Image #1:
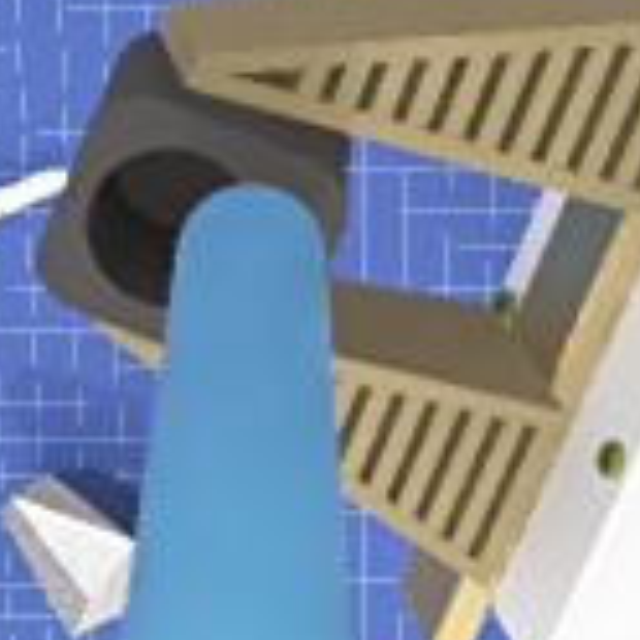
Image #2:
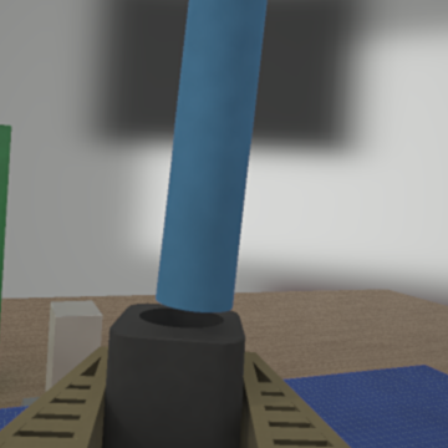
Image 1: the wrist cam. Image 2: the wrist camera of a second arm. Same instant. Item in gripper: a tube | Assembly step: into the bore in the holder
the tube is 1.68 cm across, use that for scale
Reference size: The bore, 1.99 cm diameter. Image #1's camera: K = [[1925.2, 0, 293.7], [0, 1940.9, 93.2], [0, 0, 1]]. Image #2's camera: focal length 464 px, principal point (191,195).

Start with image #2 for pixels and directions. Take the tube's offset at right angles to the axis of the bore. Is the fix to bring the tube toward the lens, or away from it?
Away from the lens, 9 mm.
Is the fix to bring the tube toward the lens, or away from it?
Away from the lens, 9 mm.
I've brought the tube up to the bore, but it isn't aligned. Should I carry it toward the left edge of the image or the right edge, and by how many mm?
The left edge, 3 mm
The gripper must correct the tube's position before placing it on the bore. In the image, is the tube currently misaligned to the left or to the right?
To the right
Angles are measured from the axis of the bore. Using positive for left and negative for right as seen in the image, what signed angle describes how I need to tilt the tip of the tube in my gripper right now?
-3°
